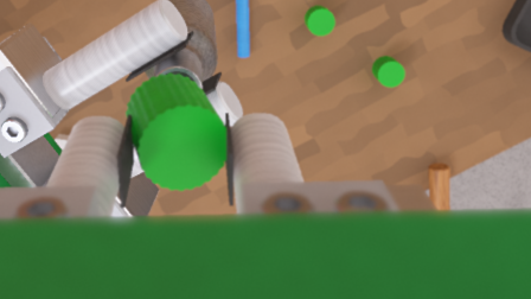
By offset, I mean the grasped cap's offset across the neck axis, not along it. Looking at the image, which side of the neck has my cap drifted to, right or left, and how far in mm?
Left, 1.4 mm

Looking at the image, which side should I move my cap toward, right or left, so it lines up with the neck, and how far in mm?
Right, 1.4 mm

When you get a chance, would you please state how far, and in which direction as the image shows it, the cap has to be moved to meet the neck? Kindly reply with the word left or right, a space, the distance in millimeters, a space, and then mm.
right 1.4 mm

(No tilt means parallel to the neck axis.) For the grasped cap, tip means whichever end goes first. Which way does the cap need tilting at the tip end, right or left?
Right

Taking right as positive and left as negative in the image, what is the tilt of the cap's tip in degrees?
-13°

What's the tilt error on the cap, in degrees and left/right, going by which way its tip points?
13° left
